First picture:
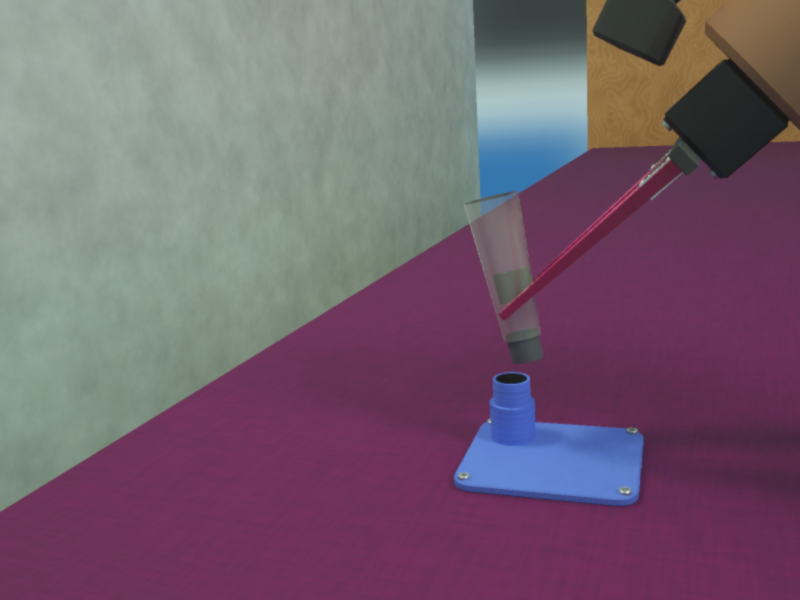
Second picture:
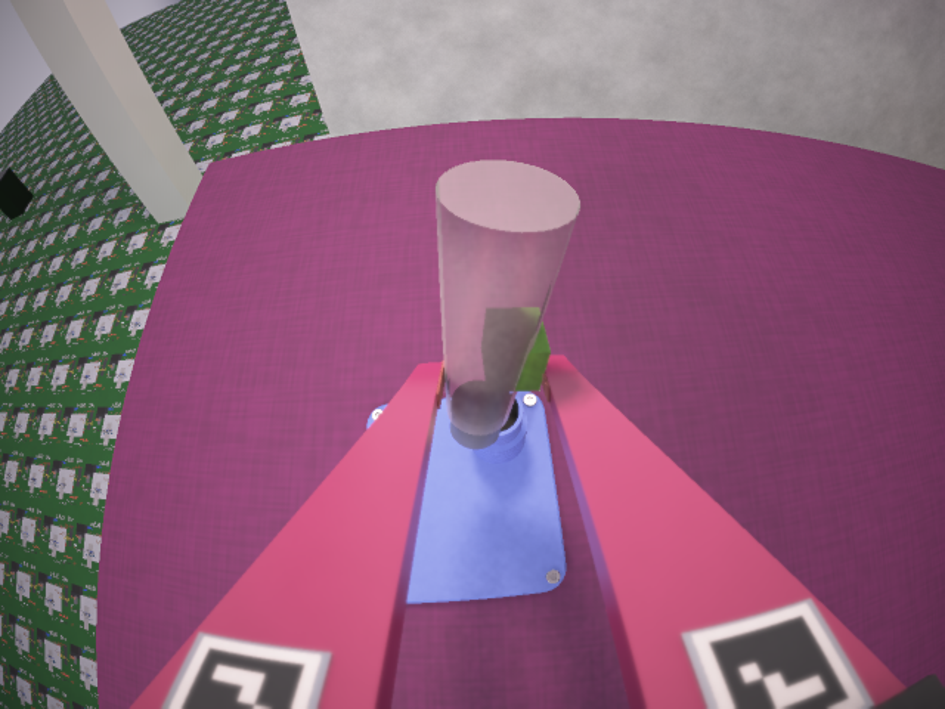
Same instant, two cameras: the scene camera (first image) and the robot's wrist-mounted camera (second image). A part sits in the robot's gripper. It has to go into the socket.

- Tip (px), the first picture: (527, 360)
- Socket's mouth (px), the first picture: (511, 378)
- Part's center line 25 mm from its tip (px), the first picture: (516, 309)
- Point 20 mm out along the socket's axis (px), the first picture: (510, 339)
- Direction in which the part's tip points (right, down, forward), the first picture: [0.23, 0.97, 0.03]
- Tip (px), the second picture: (475, 428)
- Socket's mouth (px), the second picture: (496, 410)
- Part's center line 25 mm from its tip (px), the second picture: (482, 378)
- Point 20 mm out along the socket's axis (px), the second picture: (494, 387)
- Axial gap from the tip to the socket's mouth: 12.4 mm
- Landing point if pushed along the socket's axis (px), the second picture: (477, 440)
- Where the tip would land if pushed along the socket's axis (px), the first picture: (528, 384)
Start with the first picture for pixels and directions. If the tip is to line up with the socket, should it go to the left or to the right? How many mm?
8.2 mm left
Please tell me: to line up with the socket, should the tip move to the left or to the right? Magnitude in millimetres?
8.2 mm left
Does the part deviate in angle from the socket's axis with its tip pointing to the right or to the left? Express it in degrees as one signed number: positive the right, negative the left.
11
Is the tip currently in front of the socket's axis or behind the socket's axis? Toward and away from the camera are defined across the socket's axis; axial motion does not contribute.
In front
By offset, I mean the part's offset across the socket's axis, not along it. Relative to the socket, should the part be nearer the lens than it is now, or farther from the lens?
Farther
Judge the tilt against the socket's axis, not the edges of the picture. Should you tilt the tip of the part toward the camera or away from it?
away
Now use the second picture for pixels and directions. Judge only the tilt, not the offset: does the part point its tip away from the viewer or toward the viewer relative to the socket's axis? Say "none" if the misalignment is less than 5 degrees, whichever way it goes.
Toward
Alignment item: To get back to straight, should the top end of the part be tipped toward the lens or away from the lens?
The top end should be tipped 13° toward the lens.
